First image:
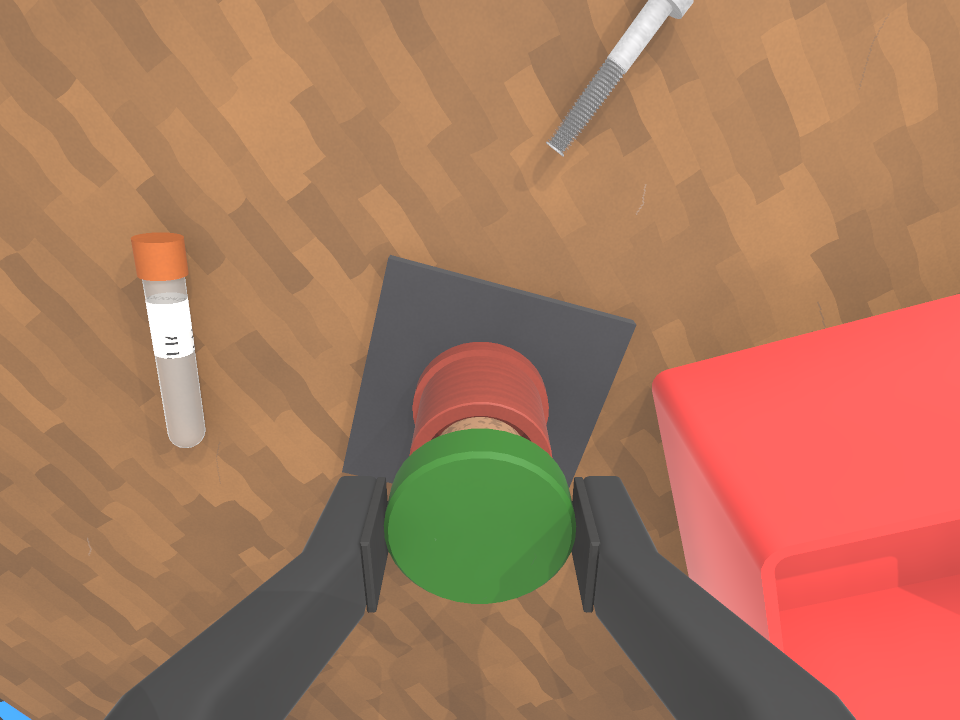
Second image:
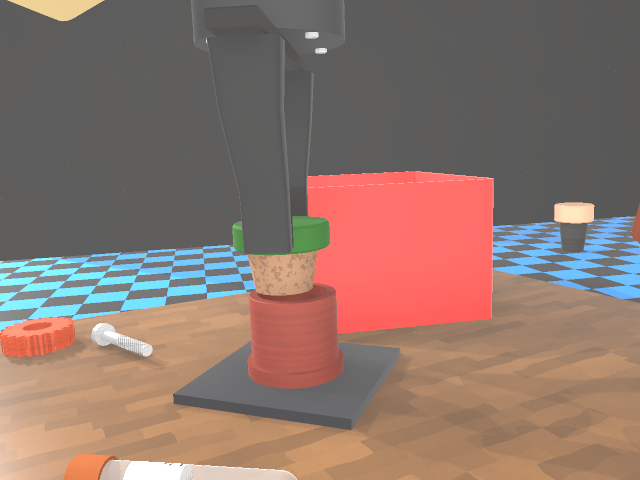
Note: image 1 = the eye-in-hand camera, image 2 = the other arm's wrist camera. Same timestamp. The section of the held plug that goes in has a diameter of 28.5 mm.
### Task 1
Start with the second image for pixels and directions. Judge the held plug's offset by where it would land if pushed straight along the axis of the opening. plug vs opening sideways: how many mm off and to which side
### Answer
3.4 mm, left

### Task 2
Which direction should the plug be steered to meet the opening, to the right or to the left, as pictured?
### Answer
It should be steered to the right.

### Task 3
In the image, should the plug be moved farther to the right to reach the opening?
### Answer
Yes
